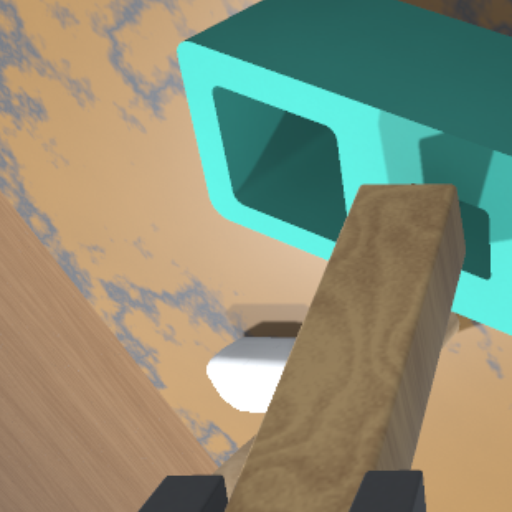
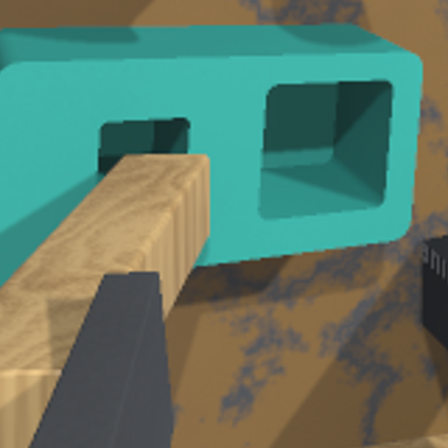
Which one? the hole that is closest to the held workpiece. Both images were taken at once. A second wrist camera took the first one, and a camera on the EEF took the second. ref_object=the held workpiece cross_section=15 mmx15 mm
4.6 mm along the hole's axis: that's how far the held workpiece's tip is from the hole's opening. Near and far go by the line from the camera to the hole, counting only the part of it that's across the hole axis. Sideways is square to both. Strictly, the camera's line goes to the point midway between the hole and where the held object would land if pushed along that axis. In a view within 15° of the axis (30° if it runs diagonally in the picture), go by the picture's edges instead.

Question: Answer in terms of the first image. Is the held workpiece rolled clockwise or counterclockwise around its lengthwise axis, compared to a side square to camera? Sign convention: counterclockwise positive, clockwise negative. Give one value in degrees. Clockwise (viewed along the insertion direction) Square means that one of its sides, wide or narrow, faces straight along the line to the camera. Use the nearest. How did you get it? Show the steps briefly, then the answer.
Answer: Across its tip, its midline runs from (366, 219) to (462, 218)
Square to the camera, that would run from (366, 206) to (460, 231)
So it's rolled about 21° counterclockwise
Final answer: +21
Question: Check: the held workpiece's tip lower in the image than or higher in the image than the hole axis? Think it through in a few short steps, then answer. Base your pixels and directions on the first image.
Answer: Tip at (414, 219), hole at (450, 232)
Gap along the axis ≈ 4.6 mm
Pushed straight in, it lands at (431, 203)
Its miss has a component of 33.7 px up in the image
Scale that way ≈ 6.12 px/mm
Offset = 33.7 / 6.12 = 5.5 mm
Final answer: Higher
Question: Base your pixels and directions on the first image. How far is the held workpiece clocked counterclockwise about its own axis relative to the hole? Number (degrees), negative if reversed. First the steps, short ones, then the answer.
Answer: Across its tip, its midline runs from (366, 219) to (462, 218)
Matched to the hole, that would run from (365, 216) to (462, 221)
So it's rolled about 4° counterclockwise
Final answer: +4
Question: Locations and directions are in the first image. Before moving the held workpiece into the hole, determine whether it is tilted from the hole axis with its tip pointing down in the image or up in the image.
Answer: Up
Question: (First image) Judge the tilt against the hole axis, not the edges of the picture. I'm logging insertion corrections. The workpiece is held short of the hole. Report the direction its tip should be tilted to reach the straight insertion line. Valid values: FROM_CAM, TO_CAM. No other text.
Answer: TO_CAM
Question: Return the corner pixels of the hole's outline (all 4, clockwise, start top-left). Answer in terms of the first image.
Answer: (408, 181), (489, 211), (491, 281), (414, 251)
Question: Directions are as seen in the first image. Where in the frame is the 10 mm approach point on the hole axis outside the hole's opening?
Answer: (412, 268)
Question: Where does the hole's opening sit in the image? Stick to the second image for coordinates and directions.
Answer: (143, 162)
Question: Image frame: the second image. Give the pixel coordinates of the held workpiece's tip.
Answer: (166, 196)
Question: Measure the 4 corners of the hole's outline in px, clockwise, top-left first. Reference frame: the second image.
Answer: (100, 122), (190, 117), (184, 200), (94, 209)
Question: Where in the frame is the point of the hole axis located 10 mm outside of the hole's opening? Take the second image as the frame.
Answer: (155, 180)
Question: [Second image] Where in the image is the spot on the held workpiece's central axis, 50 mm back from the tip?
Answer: (68, 334)
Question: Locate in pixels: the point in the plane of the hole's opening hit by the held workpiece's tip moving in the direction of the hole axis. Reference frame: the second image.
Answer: (161, 187)
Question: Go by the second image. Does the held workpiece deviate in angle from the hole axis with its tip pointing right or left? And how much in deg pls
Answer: Right, 25 deg
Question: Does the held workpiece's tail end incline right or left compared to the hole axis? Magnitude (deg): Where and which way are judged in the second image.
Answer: Left, 25 deg
